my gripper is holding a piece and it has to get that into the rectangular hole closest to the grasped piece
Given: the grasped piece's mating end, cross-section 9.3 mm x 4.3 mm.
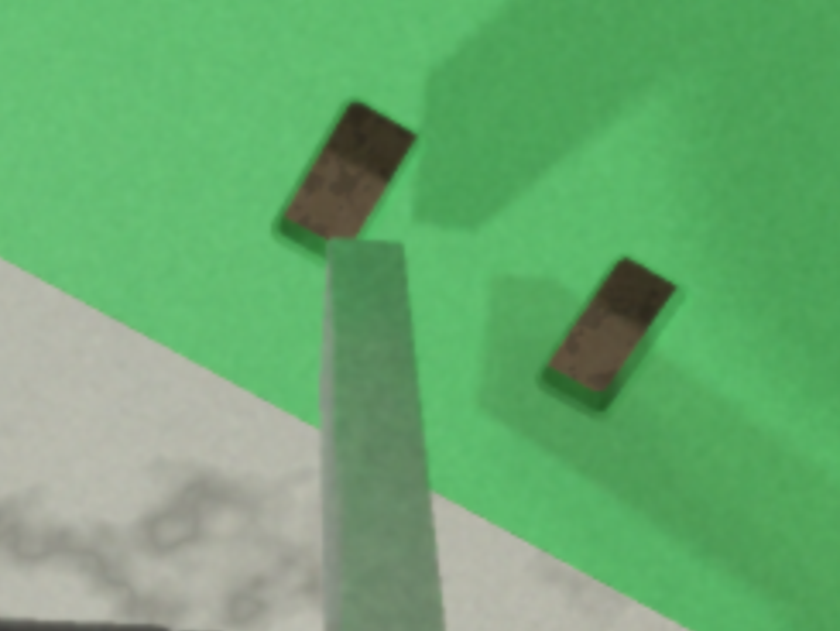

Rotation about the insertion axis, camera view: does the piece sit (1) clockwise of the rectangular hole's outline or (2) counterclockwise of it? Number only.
2
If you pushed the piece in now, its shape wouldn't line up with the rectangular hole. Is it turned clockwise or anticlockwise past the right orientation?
It's turned anticlockwise past it.
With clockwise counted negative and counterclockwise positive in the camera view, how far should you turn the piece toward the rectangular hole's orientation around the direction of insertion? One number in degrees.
-25.7°
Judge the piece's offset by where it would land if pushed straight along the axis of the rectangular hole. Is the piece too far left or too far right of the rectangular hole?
right
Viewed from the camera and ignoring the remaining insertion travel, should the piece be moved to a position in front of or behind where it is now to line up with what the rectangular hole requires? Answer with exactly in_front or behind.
in_front
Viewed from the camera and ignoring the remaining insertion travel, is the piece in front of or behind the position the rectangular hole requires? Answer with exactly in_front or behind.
behind
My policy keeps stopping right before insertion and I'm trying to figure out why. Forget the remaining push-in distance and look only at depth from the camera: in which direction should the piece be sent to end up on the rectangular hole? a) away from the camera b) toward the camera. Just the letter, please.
b
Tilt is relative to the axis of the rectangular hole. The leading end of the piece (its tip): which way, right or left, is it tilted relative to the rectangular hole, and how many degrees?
Left, 5.1°
